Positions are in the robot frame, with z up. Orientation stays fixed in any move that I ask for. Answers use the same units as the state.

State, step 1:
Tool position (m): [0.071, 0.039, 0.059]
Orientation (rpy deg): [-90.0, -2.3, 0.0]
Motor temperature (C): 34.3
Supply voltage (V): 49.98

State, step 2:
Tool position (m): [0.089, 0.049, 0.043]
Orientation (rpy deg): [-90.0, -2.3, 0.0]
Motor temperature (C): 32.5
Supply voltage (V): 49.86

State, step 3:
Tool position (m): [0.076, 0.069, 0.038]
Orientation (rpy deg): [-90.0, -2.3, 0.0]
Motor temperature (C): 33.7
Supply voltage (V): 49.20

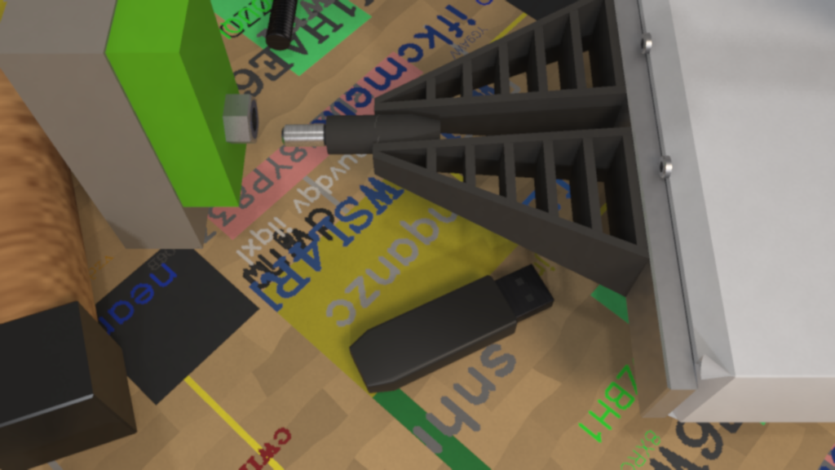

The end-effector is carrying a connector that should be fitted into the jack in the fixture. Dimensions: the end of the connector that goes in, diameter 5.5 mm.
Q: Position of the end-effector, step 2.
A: [0.089, 0.049, 0.043]
